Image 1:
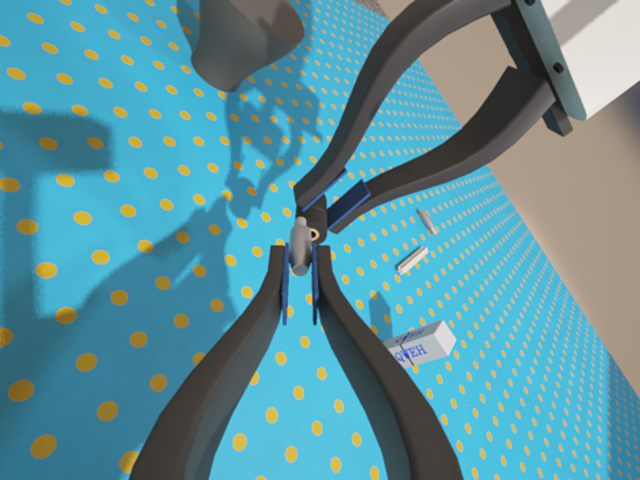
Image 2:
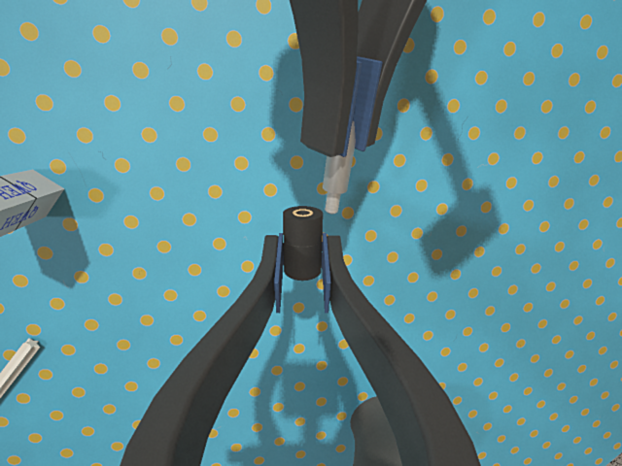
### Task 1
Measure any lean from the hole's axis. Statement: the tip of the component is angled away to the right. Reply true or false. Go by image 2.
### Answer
false
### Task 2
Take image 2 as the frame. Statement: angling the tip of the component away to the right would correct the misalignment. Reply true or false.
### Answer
true
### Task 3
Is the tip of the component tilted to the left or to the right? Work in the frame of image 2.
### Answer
The tip is tilted to the left.
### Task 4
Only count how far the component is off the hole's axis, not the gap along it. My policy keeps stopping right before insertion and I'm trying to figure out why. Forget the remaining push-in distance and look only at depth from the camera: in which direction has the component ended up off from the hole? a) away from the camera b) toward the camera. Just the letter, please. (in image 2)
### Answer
b
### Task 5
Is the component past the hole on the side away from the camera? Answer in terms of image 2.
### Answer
No
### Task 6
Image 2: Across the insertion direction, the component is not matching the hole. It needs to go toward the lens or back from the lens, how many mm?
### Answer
Back from the lens, 4 mm.
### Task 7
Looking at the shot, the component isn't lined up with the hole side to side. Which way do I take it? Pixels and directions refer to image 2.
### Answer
Left
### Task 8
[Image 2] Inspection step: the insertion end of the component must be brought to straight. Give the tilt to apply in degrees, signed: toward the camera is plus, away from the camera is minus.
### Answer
7.7°
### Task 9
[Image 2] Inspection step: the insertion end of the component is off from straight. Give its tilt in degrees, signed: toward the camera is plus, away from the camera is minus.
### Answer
-7.7°
